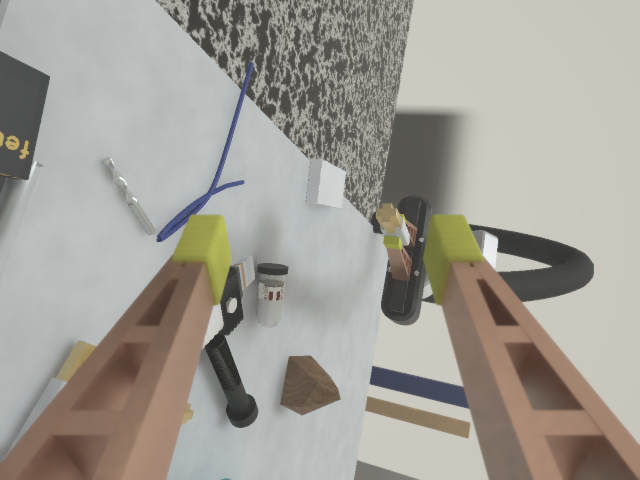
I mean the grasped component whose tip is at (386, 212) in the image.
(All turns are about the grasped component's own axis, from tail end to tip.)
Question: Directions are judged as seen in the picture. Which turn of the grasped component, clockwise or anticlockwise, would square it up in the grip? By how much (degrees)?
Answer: 6 degrees clockwise

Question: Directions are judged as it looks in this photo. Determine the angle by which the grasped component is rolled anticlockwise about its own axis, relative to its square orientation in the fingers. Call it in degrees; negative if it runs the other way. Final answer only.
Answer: 6
